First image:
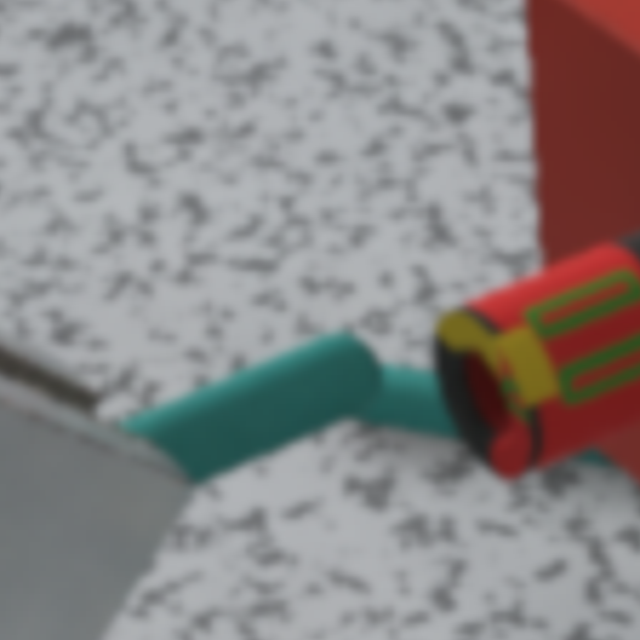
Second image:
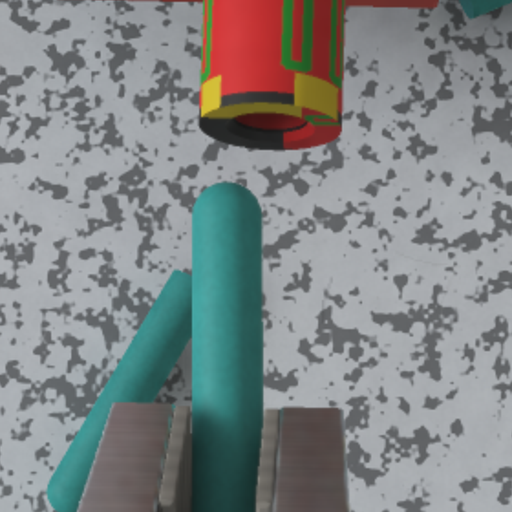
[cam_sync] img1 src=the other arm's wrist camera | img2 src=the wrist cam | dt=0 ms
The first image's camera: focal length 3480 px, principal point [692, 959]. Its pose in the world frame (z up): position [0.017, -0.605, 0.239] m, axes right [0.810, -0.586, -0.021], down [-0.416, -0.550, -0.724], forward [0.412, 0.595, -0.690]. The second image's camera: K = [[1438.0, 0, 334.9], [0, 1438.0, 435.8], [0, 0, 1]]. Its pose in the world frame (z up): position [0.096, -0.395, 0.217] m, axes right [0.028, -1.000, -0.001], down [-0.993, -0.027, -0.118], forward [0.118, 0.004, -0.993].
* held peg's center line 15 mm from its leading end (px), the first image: [227, 425]
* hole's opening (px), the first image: [480, 395]
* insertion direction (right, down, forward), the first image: [0.81, -0.42, 0.41]
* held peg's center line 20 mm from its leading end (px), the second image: [227, 371]
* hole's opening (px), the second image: [270, 127]
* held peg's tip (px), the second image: [227, 183]
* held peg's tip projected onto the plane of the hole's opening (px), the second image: [229, 112]
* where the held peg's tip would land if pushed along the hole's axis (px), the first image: [451, 329]
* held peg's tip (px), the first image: [375, 360]
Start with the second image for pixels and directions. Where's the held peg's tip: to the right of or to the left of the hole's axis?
left
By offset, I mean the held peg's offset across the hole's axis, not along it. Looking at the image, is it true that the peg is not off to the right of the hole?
Yes
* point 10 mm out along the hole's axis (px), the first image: [383, 436]
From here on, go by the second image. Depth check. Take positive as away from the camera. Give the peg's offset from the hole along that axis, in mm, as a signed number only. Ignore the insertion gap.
-4
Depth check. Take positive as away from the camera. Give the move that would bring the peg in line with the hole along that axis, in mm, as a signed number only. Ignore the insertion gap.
+4
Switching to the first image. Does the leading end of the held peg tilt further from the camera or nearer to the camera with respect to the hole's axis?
further
